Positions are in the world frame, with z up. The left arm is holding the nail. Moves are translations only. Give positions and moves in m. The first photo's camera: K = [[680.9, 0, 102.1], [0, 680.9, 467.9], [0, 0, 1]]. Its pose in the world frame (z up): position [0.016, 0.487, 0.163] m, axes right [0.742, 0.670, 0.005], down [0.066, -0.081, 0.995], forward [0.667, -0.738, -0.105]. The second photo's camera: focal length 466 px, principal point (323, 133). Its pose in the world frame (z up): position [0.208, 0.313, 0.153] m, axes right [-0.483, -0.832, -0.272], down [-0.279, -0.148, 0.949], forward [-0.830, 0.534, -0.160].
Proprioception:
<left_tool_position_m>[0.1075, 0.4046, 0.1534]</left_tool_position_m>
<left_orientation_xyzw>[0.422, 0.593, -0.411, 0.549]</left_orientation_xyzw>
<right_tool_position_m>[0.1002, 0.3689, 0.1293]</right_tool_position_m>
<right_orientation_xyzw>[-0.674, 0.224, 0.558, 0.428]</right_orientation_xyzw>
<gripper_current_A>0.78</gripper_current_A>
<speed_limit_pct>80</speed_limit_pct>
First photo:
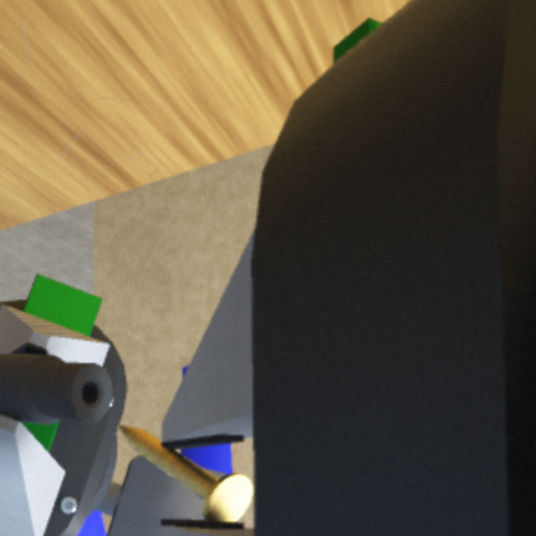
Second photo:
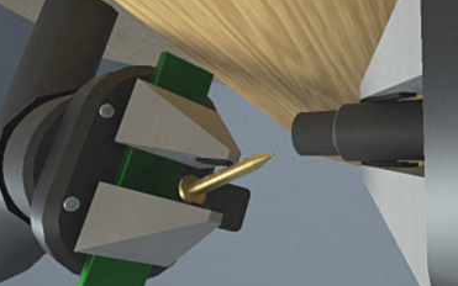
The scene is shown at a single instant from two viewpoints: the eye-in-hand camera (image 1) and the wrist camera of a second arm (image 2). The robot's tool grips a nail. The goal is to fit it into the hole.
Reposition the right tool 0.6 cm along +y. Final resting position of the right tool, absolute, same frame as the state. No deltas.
[0.1002, 0.3749, 0.1293]
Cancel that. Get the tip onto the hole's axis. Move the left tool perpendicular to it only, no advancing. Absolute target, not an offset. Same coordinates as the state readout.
[0.1058, 0.4059, 0.1476]
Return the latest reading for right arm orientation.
[-0.674, 0.224, 0.558, 0.428]
